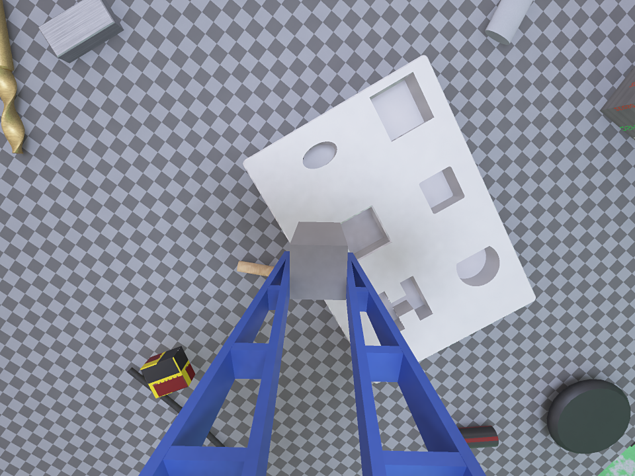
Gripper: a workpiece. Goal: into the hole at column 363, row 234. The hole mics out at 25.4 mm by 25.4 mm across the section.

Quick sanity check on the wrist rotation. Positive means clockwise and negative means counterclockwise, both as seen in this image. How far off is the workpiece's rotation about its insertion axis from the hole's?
31°
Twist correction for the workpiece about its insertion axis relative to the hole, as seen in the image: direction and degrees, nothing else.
counterclockwise 31°
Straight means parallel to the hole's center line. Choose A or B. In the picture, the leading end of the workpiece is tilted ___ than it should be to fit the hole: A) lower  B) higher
B
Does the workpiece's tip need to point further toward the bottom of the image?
Yes
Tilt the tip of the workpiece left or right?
Left
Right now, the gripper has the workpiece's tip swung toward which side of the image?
Right
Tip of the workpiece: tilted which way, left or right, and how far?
3° to the right
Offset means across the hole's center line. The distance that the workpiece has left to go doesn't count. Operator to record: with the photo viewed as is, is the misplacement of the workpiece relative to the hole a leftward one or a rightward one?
Leftward
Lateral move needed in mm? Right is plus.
29 mm
